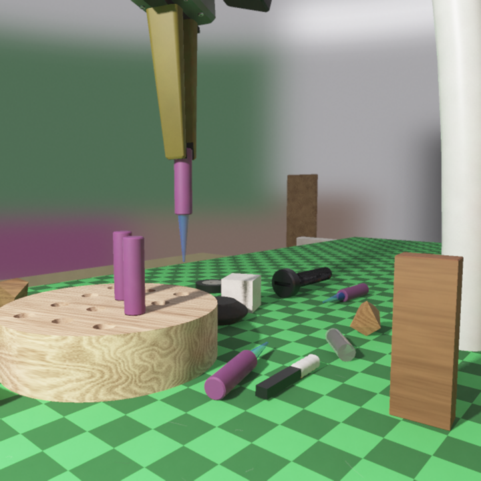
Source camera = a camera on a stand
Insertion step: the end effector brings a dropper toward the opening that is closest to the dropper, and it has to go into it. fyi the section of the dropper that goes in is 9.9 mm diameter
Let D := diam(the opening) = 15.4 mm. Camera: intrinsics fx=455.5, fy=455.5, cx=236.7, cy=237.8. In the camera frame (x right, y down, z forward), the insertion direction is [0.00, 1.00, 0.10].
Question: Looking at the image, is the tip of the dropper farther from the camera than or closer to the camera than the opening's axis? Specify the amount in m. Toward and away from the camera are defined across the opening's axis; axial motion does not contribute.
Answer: Can't tell exactly from this view: probably between 0.0090 m closer and 0.0090 m farther. A closer look or another angle would help.

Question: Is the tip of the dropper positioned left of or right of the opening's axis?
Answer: Right

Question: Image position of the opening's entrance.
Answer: [181, 293]

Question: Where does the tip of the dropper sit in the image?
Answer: [184, 261]

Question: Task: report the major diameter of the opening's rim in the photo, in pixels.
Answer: 17 px

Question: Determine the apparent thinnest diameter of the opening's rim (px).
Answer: 4 px

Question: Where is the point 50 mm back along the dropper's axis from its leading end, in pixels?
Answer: [183, 207]

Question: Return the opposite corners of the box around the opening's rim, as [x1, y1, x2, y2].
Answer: [173, 292, 189, 295]

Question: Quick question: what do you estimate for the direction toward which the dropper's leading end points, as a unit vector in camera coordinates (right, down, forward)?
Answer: [0.00, 1.00, 0.10]

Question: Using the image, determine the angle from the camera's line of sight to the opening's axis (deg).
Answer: 77.4°

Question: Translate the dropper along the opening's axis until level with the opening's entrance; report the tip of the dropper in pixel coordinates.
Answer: [184, 293]

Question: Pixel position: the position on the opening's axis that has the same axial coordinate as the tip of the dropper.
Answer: [181, 262]
